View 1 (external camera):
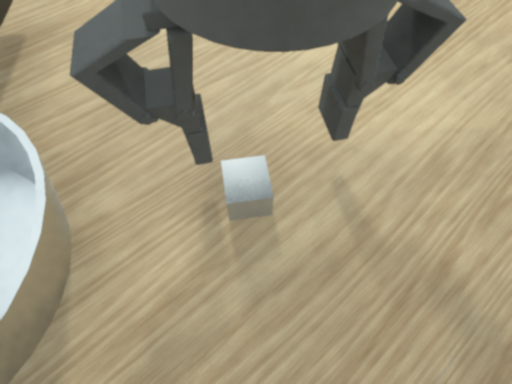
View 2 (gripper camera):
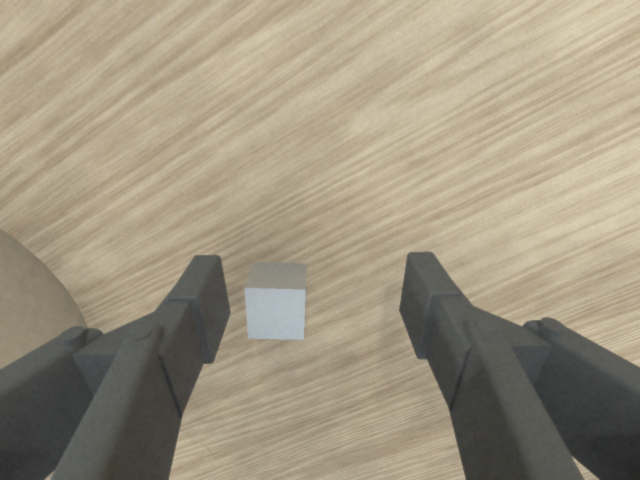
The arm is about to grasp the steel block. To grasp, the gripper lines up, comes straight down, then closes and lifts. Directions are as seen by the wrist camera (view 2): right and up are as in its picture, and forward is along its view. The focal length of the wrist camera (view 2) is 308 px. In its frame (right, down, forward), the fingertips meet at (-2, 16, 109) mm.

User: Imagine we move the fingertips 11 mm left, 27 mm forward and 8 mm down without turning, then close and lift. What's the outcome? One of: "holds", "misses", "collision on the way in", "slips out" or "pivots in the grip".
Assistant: holds

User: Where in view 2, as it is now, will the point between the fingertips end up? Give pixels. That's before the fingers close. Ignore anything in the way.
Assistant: (291, 294)

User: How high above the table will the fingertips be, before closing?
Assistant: 7 mm

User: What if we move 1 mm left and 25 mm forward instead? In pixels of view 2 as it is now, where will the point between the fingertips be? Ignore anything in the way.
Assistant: (314, 276)

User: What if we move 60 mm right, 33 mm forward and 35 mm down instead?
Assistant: (445, 350)
